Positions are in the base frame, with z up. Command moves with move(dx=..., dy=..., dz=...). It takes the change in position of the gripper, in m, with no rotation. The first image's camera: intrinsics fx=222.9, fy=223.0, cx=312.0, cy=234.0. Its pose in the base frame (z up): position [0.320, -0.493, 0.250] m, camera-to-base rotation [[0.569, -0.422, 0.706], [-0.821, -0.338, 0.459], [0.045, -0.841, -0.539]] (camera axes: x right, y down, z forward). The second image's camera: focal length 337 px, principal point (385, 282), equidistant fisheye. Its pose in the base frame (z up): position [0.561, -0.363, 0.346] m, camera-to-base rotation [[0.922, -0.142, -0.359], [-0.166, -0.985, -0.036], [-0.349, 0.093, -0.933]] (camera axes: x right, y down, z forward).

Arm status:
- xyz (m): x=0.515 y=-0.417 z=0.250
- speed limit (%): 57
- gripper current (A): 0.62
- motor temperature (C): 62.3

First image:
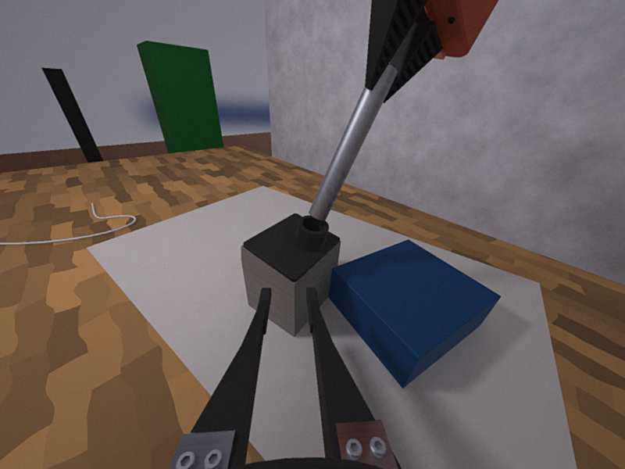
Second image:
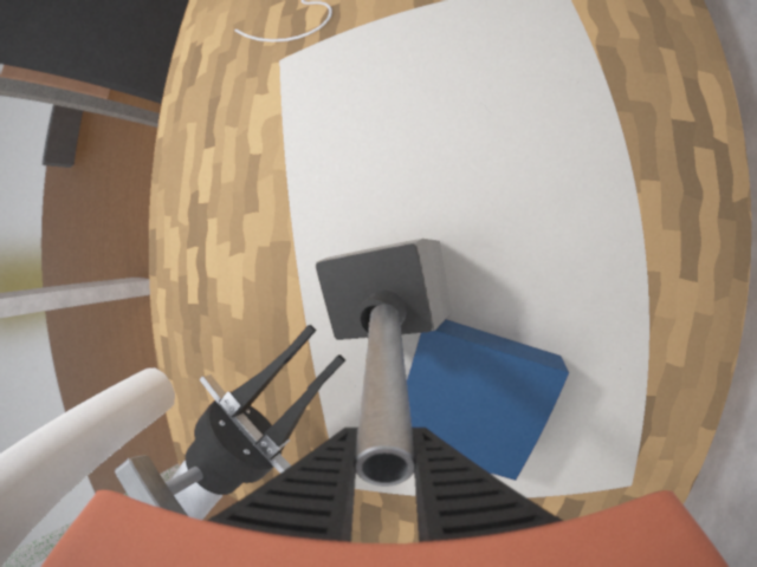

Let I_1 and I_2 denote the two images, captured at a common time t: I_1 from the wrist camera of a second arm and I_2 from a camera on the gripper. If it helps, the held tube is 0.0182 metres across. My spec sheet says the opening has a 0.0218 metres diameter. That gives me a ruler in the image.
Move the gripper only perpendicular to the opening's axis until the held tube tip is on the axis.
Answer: move(dx=-0.009, dy=-0.003, dz=0.000)

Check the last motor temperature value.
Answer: 62.3 C

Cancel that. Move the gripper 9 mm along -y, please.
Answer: move(dx=0.000, dy=-0.009, dz=0.000)
